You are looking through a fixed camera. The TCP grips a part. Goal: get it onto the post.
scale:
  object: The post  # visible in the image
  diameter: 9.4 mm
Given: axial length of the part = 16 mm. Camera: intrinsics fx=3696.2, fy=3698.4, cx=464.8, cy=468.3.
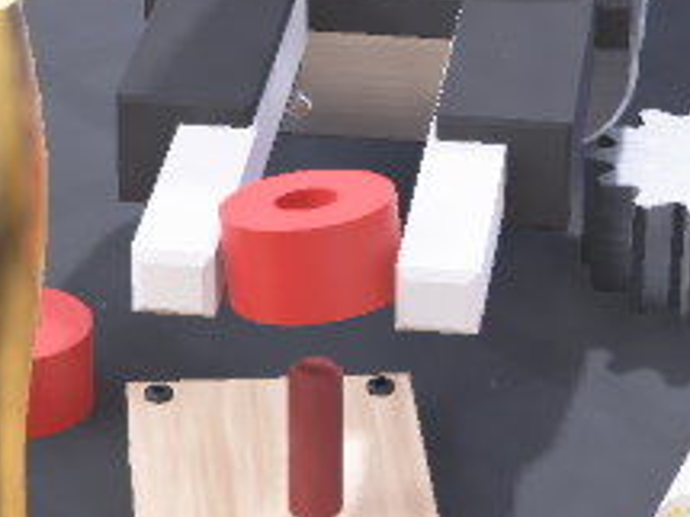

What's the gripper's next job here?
Tilt the part's rear end 7° to the right and 7° toward the viewer, pivoting on its bottom. Then slide it straight on.

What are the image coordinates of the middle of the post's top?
(315, 365)

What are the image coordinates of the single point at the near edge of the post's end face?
(315, 375)

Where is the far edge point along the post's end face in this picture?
(315, 356)

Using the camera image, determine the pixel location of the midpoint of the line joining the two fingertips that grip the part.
(303, 295)

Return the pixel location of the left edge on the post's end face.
(296, 365)

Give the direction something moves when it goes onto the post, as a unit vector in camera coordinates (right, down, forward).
[-0.03, 0.86, 0.50]

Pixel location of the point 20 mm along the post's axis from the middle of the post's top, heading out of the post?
(316, 256)

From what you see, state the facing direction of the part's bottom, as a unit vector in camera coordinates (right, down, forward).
[0.11, 0.91, 0.39]

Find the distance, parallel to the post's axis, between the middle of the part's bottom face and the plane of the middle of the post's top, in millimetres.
13 mm

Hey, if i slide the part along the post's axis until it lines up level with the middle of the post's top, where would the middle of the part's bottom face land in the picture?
(318, 364)
